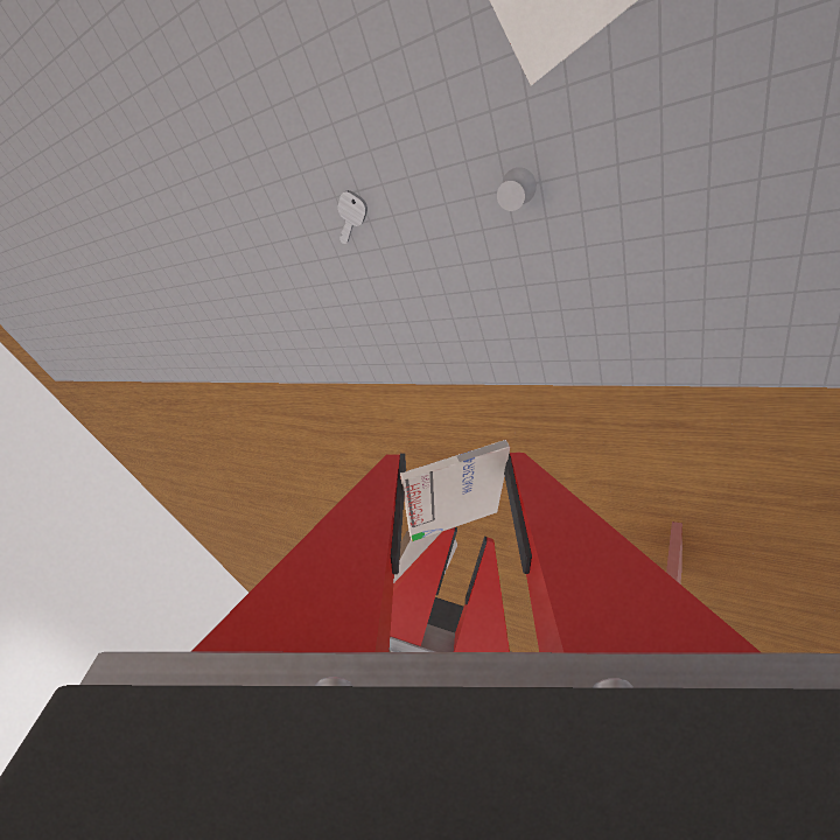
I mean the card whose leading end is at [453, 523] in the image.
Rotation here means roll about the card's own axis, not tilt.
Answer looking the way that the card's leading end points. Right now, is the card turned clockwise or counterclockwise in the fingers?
Counterclockwise
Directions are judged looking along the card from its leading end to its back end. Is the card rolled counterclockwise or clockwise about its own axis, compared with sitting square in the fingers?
Clockwise
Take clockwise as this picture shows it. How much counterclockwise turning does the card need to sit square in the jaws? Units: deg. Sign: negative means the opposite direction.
-20
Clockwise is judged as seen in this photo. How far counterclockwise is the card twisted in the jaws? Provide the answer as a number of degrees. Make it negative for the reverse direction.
20
